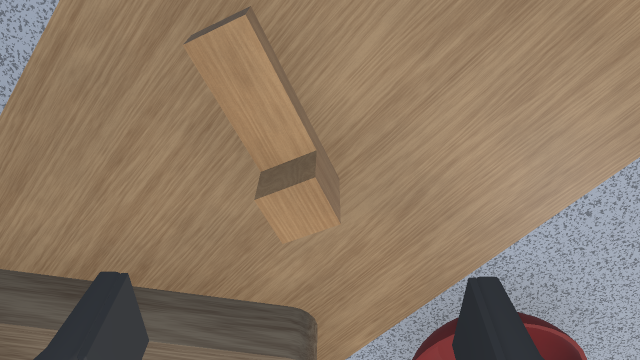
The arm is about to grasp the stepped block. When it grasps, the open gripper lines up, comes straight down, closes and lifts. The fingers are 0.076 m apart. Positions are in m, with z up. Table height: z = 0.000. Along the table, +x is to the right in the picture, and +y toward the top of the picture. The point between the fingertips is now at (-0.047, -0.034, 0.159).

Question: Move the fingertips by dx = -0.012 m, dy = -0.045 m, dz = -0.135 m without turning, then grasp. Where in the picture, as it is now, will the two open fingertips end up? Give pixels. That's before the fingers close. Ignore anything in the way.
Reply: (222, 169) and (364, 170)

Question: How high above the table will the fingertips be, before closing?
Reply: 0.024 m

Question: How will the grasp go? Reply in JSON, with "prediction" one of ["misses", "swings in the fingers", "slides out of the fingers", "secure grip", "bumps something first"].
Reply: {"prediction": "secure grip"}
